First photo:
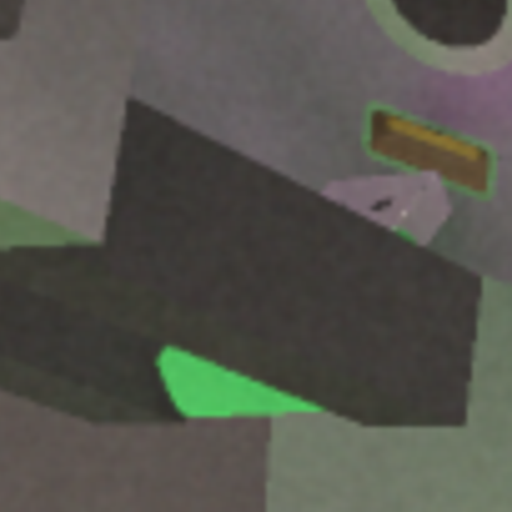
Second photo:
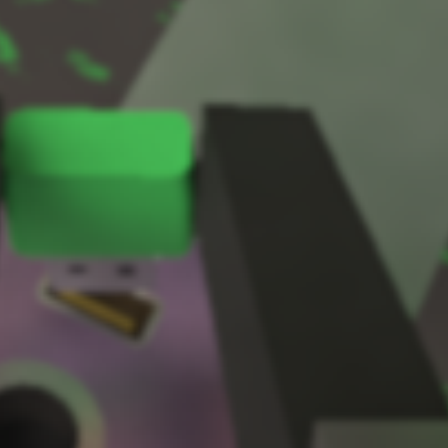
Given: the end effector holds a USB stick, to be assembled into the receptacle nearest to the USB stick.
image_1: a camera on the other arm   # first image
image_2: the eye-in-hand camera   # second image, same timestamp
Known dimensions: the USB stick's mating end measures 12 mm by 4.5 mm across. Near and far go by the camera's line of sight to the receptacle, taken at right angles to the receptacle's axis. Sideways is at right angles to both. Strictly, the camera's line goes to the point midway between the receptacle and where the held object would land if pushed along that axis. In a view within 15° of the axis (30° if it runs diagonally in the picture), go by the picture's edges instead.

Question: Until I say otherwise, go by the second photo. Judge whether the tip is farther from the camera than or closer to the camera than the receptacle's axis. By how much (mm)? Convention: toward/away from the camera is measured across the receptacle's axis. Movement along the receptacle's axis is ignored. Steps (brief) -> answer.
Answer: The second photo: tip at (104, 272), receptacle at (100, 299)
The first photo: tip at (391, 194), receptacle at (429, 150)
Let g be the gap along the axis, d the offset away from the second photo's camera, and s the offset to the right in the second photo
s ≈ 0.0 mm
In the second photo it looks 3.1 mm out along the axis: 0.38 g + 0.93 d = 3.1
In the first photo it looks 5.5 mm out along the axis: 0.69 g + 0.48 d + 0.55 s = 5.5
Solving: g = 7.9 mm, d = 0.1 mm
=> 0.1 mm farther
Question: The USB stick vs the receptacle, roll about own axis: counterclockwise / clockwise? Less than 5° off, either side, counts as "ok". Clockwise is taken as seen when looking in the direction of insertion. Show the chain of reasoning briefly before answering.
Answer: Across its tip, its midline runs from (50, 272) to (157, 272)
Matched to the receptacle, that would run from (57, 250) to (151, 295)
So it's rolled about 26° counterclockwise
=> Counterclockwise
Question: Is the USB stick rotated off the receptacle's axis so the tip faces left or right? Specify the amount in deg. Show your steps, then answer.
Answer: Tip at (104, 272)
20 mm back along its center line: (99, 191)
If it were straight, that would be at (112, 192)
The difference has a component of 13.4 px left
At about 10.12 px/mm, that's 13.4 / 10.12 = 1.3 mm
Its tail end leans asin(1.3 / 20) = 4° that way, so its tip points right
=> 4° right
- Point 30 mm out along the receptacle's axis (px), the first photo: (275, 327)
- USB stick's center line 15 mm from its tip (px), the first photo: (323, 283)
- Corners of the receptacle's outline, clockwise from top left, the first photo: (373, 107), (490, 151), (485, 194), (369, 149)
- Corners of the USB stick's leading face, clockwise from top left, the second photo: (51, 253), (157, 254), (157, 291), (50, 290)
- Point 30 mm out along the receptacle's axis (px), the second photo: (113, 183)
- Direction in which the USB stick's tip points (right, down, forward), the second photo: [0.02, 0.43, 0.90]
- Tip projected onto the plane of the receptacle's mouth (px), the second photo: (101, 299)
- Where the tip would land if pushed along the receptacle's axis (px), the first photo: (429, 151)
